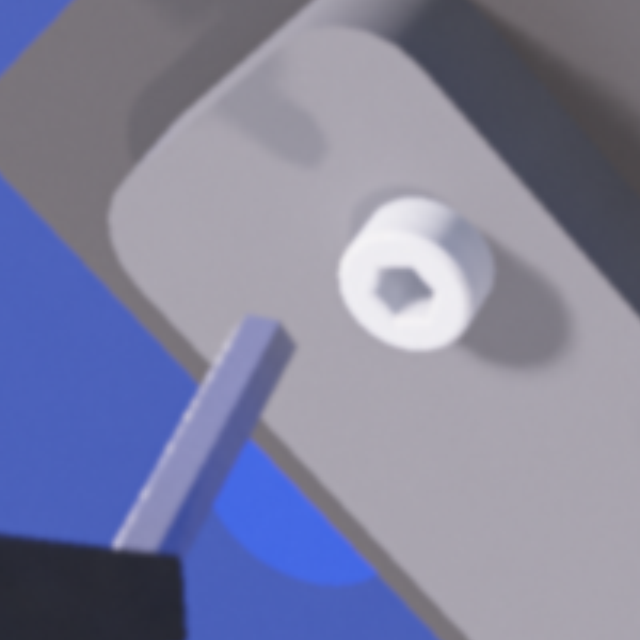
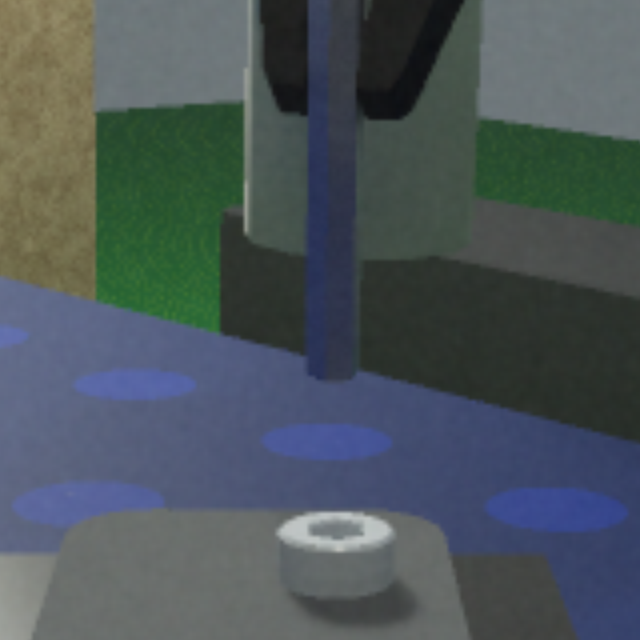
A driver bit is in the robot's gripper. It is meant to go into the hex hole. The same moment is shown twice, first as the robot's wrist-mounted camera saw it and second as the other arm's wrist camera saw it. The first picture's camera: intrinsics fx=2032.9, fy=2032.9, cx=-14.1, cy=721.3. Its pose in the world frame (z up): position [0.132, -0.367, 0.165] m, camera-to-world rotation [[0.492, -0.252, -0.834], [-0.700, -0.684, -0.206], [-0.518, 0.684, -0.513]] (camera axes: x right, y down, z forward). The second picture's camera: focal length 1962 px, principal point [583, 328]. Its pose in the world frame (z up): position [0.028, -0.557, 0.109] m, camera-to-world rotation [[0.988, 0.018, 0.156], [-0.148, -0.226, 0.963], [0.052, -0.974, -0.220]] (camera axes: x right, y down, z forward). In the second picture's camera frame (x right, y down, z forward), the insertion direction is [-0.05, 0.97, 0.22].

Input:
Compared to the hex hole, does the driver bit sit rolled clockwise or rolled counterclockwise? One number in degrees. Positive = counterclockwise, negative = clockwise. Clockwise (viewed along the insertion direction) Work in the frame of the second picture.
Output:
-17
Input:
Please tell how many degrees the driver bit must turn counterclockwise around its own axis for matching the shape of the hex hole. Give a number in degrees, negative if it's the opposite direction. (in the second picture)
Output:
+17
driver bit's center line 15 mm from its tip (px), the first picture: [180, 495]
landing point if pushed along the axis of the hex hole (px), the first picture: [342, 236]
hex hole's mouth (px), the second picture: [337, 528]
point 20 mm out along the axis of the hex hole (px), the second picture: [342, 300]
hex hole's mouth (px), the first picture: [402, 294]
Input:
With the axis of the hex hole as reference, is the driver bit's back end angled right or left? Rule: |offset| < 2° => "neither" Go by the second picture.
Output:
neither
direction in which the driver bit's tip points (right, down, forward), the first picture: [0.43, -0.77, 0.47]
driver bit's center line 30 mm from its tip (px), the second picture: [336, 32]
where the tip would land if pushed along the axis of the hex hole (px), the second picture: [329, 507]
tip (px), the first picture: [266, 336]
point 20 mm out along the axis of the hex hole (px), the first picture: [278, 469]
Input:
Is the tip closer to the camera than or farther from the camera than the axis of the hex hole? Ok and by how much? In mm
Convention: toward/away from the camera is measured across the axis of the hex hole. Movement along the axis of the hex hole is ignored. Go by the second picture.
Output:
farther, 5.9 mm
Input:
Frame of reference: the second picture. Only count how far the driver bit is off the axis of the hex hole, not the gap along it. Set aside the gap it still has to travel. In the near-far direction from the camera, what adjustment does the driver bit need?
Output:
Move it nearer the camera.
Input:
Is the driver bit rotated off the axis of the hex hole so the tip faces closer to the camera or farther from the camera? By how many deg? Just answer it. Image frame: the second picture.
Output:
farther, 7°
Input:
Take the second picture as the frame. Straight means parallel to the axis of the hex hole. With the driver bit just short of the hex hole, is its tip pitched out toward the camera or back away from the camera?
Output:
Back away from the camera
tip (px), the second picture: [332, 374]
